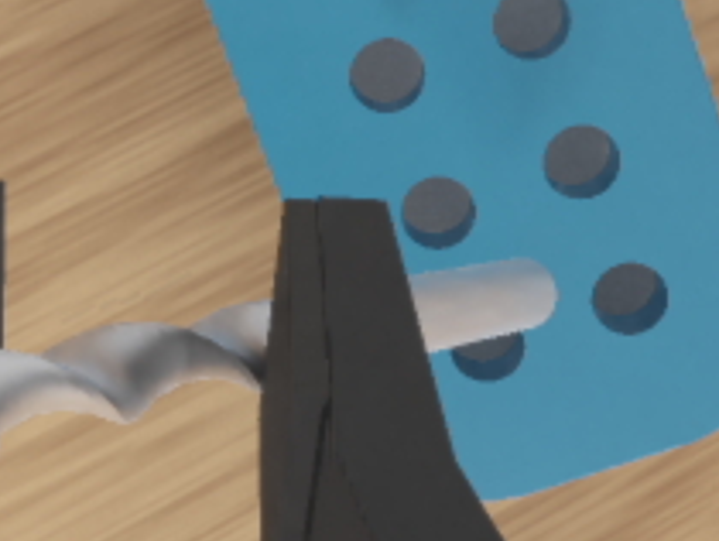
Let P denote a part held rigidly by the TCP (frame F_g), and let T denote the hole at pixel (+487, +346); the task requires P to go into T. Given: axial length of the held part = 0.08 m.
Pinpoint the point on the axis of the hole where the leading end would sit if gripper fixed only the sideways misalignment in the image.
(498, 390)
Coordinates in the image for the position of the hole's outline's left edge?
(449, 345)
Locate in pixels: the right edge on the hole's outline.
(524, 348)
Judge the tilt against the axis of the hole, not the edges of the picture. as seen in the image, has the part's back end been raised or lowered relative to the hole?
it's been raised.
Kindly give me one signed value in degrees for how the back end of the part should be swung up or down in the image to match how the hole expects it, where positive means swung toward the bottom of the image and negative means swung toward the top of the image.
+7°
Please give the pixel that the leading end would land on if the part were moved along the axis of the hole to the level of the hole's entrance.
(510, 256)
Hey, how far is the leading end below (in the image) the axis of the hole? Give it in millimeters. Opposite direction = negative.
-9
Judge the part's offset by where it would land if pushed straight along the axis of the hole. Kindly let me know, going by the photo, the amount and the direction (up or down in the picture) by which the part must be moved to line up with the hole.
Down, 9 mm
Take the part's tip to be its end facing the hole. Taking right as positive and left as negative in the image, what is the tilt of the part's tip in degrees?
28°
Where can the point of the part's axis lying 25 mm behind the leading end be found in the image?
(400, 317)
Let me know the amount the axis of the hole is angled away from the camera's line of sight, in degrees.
16
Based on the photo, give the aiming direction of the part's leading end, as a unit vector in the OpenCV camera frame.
[0.59, -0.06, 0.81]
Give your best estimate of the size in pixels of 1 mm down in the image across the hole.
9.6
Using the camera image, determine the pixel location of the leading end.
(524, 292)
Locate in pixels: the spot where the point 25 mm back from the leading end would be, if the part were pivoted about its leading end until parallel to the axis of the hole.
(554, 369)
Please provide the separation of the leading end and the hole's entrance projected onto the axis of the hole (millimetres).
15
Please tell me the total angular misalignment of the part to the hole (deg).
29
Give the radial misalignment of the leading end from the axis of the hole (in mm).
10
